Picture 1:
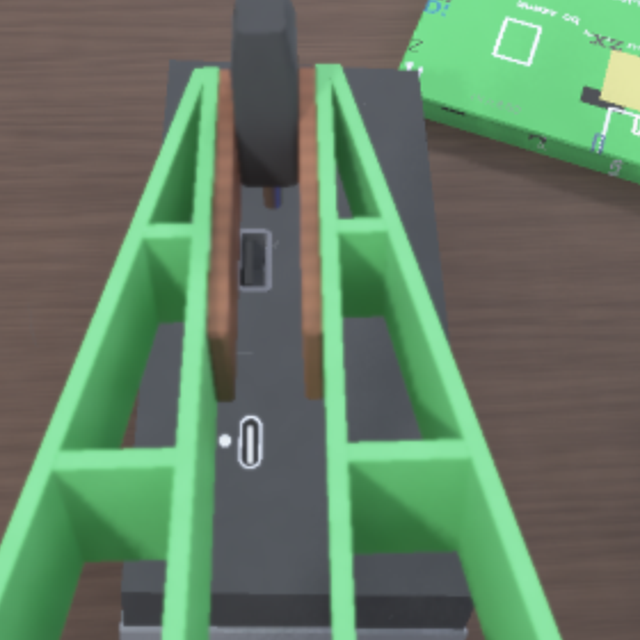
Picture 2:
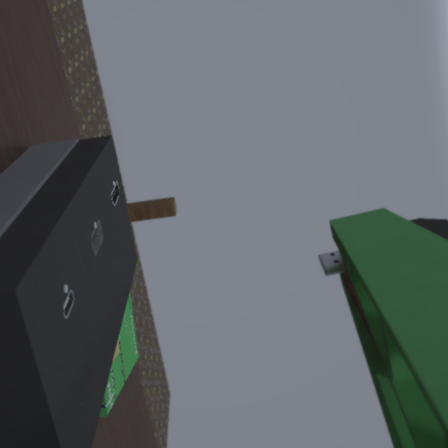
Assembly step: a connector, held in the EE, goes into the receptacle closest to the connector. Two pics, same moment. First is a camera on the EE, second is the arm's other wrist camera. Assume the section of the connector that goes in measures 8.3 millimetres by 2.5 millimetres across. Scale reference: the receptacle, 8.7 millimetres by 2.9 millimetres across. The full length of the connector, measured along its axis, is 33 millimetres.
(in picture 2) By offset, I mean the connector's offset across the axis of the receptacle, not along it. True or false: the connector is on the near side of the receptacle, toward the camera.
False
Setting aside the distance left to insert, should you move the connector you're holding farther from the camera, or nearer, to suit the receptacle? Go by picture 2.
Nearer
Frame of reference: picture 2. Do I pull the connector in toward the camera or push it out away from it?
Pull it in toward the camera, 3.1 mm.
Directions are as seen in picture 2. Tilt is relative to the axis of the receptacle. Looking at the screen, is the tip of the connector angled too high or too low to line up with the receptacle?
Too low
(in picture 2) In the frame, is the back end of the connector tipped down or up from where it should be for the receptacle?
up
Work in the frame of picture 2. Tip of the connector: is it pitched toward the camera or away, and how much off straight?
Away, 3°
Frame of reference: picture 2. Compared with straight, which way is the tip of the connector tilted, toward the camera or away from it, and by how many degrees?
Away from the camera, 3°
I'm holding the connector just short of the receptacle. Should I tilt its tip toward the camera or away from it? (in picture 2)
Toward the camera.
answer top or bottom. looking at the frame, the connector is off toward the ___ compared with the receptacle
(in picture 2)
top
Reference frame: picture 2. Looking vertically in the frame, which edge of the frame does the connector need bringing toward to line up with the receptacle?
The bottom edge
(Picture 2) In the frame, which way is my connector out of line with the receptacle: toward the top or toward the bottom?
top
